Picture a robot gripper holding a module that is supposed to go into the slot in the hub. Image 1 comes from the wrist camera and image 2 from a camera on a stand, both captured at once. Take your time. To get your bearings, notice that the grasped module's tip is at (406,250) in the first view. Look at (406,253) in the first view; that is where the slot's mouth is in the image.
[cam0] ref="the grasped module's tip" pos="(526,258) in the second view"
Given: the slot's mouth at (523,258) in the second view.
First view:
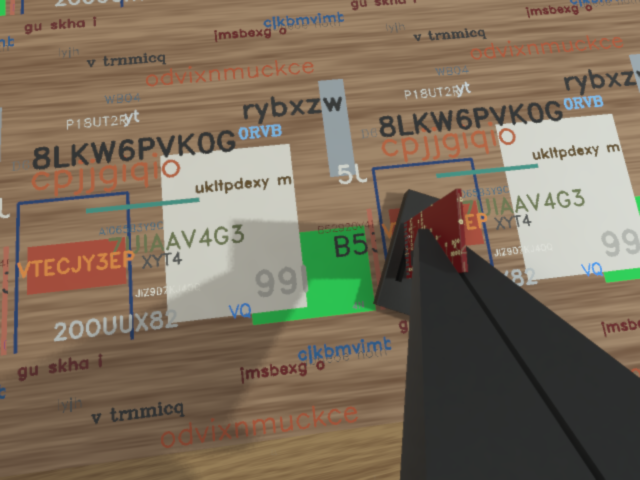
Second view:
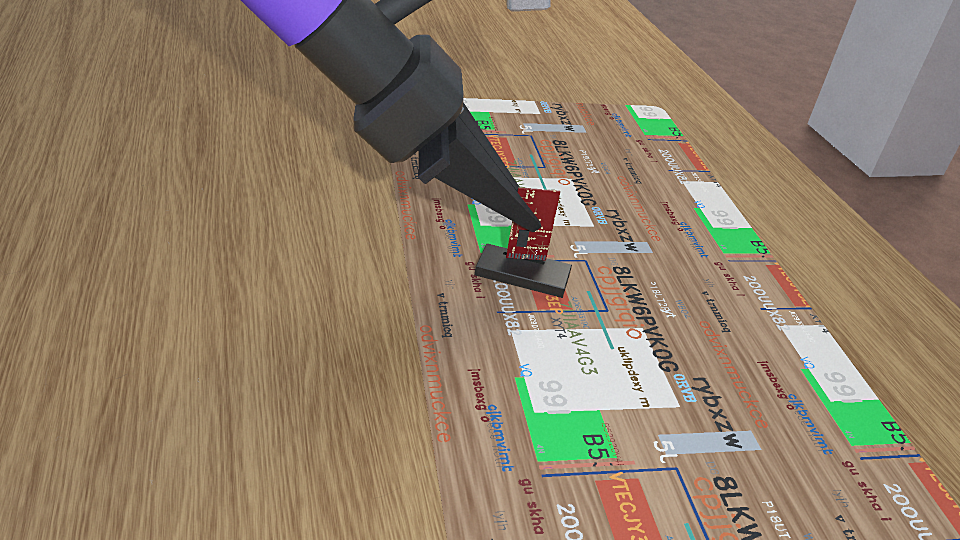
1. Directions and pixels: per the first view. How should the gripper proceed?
Roll the module 18° clockwise, as seen from its back end. Shift the module 1.1 mm toward the bottom of the picture and 0.9 mm to the near side. Then slide it straight in.
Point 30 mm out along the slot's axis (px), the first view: (432,243)
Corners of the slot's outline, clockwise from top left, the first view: (410,225), (416,227), (401,282), (395,280)
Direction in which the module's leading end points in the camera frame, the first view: [-0.03, 0.15, 0.99]
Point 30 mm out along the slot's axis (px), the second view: (531,218)
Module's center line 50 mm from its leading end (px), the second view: (539,190)
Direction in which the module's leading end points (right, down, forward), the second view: [-0.12, 0.79, 0.59]
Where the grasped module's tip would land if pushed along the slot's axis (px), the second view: (525,258)
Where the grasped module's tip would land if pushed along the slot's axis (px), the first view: (406,250)
